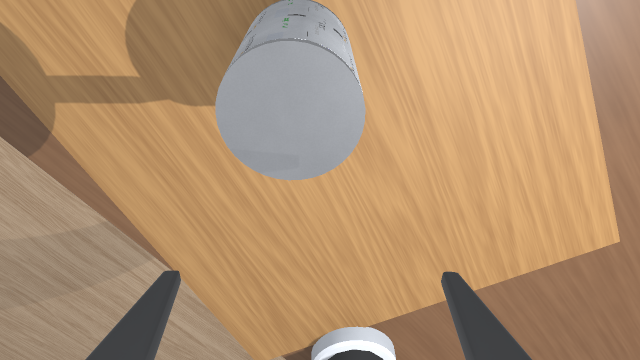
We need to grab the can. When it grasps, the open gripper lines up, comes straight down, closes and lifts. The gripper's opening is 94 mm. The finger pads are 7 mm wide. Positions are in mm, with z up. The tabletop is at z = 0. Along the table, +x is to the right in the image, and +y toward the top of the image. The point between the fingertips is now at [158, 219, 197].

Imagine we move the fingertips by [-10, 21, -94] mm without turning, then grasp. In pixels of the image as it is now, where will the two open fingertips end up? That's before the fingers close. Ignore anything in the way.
[199, 116] and [383, 118]

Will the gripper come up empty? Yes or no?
No
